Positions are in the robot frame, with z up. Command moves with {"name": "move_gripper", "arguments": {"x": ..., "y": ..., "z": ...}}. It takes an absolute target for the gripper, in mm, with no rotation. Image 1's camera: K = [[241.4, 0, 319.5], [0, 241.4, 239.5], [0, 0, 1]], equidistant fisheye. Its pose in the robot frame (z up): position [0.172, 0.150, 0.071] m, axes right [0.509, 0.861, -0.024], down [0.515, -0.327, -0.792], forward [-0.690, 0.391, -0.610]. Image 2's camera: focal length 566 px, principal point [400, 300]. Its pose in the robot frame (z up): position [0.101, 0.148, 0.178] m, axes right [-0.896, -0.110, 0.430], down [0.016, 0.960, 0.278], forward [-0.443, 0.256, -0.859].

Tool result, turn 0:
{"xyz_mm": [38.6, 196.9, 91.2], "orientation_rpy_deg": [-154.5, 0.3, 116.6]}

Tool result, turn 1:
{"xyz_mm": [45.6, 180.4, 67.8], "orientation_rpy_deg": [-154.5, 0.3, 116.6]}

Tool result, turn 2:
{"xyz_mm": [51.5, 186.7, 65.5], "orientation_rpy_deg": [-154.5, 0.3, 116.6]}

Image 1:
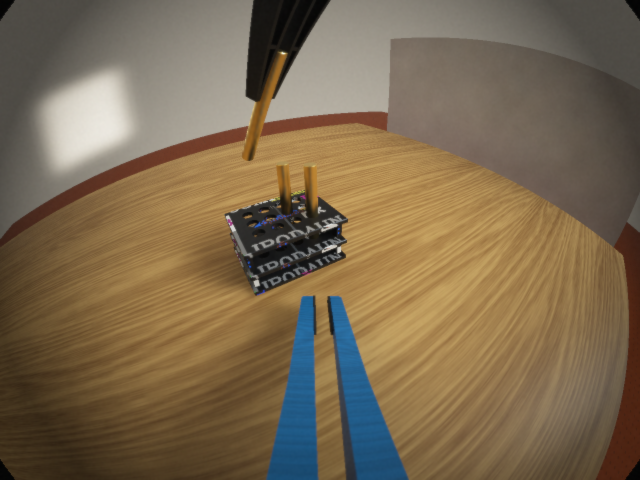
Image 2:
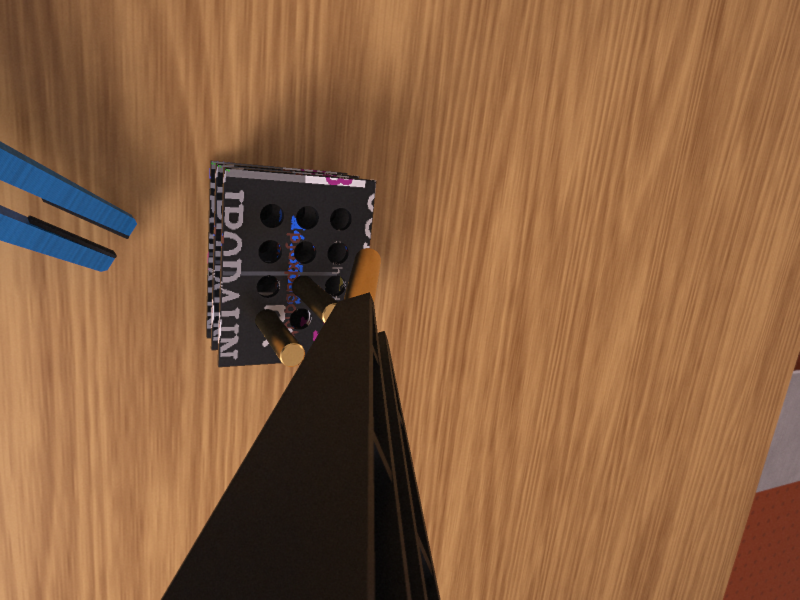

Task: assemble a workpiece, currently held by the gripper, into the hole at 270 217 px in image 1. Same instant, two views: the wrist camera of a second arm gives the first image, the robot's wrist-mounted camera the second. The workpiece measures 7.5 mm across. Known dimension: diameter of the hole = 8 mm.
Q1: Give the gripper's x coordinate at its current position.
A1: 51.5 mm

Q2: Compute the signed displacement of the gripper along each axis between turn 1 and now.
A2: [5.9, 6.3, -2.3]

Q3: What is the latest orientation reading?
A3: [-154.5, 0.3, 116.6]

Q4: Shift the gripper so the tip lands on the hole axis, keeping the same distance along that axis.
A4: {"name": "move_gripper", "arguments": {"x": 57.7, "y": 193.2, "z": 65.5}}

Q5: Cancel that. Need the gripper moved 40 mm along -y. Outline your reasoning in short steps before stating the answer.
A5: Now at [51.5, 186.7, 65.5]
Move by [0.0, -40.0, 0.0]
x: 51.5 + 0.0 = 51.5
y: 186.7 - 40.0 = 146.7
z: 65.5 + 0.0 = 65.5
Answer: {"name": "move_gripper", "arguments": {"x": 51.5, "y": 146.7, "z": 65.5}}
